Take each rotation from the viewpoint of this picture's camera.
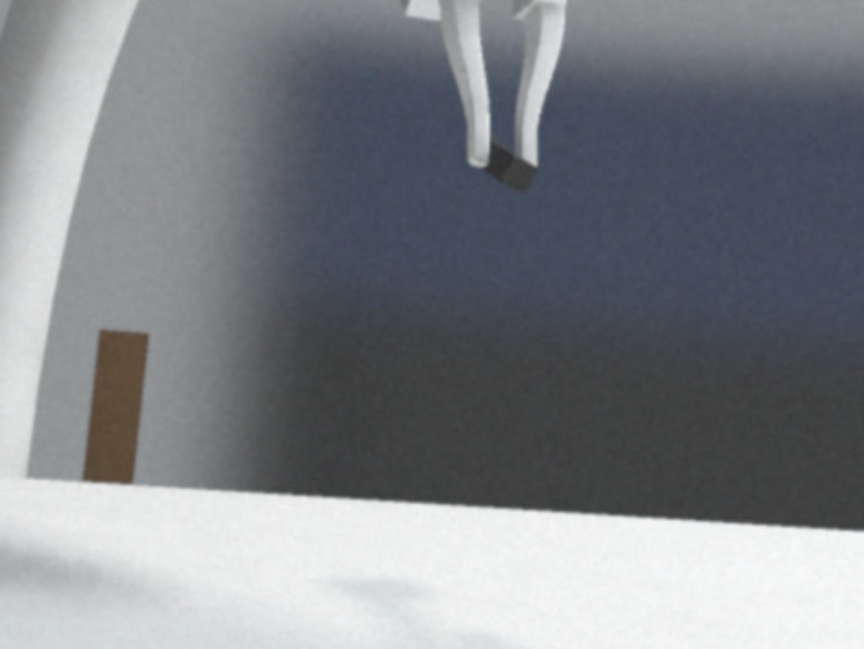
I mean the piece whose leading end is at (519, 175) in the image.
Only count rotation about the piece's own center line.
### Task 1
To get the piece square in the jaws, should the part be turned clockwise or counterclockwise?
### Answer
Counterclockwise
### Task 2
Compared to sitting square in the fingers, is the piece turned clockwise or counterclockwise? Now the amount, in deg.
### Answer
Clockwise, 18 degrees
